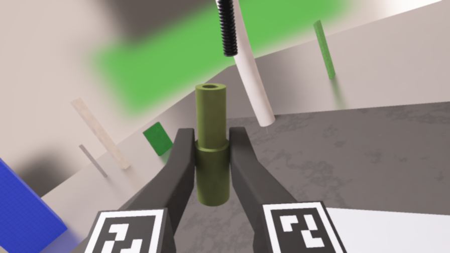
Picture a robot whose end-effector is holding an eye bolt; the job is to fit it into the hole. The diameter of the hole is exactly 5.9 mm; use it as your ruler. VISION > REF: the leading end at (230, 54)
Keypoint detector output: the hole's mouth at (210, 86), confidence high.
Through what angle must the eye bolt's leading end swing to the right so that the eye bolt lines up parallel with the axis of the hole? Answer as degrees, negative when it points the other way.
-7
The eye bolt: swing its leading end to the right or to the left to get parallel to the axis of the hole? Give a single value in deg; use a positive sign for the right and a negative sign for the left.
-7
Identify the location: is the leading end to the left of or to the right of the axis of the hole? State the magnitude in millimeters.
7 mm right
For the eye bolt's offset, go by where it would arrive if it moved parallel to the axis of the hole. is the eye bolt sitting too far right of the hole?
yes
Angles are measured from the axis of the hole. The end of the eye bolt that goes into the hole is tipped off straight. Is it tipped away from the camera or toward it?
away
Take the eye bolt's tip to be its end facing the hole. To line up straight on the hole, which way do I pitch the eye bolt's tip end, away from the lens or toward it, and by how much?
Toward the lens, 14°
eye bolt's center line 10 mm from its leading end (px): (227, 22)
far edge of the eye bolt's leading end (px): (230, 51)
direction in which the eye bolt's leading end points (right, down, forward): [0.12, 0.80, 0.58]
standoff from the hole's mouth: 11 mm
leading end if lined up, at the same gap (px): (209, 53)
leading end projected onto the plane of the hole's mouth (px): (230, 87)
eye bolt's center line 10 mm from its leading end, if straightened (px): (231, 21)
